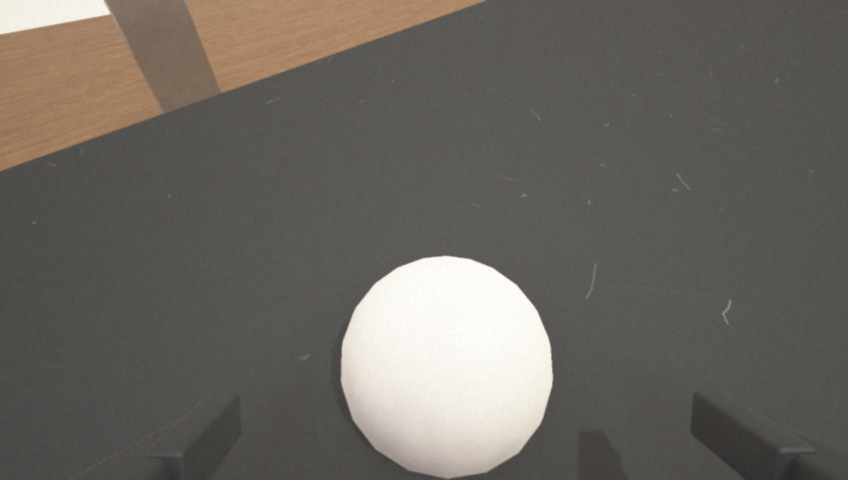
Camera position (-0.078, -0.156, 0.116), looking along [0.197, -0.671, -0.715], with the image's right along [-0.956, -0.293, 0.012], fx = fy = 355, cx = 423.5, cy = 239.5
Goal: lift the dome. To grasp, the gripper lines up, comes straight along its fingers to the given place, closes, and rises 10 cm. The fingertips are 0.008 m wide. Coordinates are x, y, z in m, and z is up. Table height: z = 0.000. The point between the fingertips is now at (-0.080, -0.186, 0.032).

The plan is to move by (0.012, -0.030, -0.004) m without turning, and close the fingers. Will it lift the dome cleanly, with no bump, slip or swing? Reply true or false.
false

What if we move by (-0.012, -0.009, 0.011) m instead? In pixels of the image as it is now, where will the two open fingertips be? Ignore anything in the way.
(296, 370) and (768, 368)
